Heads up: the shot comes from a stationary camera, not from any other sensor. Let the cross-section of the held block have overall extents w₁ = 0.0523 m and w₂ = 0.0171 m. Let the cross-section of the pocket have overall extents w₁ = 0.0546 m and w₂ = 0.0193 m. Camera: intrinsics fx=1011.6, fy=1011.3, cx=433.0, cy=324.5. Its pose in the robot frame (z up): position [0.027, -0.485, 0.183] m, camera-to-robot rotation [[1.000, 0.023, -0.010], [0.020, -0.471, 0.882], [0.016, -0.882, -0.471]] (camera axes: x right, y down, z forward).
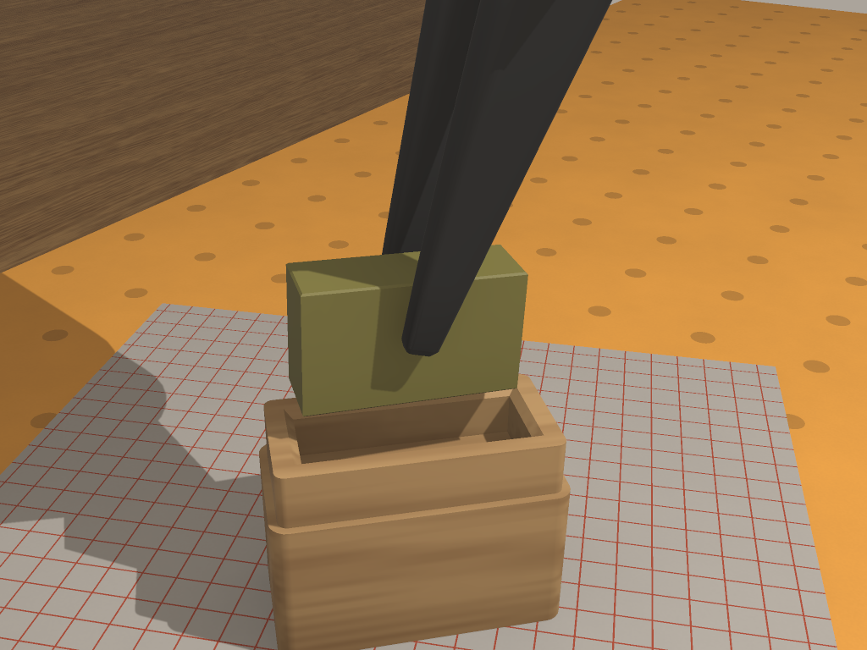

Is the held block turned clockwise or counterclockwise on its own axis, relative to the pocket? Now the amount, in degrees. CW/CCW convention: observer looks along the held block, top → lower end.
5° counterclockwise
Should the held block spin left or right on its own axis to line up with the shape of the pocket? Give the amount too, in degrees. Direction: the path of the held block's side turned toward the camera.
5° left
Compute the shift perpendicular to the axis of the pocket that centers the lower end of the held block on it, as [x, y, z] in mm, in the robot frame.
[2.3, -6.4, 0.0]
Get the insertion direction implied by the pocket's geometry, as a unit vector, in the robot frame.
[0.00, 0.00, -1.00]
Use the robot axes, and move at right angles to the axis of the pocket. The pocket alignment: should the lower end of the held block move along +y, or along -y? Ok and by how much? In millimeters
6.4 mm -y
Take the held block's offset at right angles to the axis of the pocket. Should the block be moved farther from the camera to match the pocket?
No
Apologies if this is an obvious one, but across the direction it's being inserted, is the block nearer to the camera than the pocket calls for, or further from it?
further
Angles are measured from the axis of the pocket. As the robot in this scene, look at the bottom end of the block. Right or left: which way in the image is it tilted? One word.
left
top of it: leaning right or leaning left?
right
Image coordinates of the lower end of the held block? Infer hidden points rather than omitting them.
[403, 384]
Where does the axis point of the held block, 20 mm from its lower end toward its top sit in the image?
[405, 311]
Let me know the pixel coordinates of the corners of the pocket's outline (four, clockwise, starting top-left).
[292, 412], [509, 389], [533, 431], [301, 458]
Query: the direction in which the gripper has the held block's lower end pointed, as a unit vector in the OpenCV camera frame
[-0.04, 0.88, 0.47]
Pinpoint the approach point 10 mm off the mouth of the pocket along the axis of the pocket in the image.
[411, 386]
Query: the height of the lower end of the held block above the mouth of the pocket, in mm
6.4
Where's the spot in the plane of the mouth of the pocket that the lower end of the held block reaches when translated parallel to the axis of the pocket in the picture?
[403, 407]
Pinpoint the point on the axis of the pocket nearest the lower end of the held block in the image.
[411, 399]
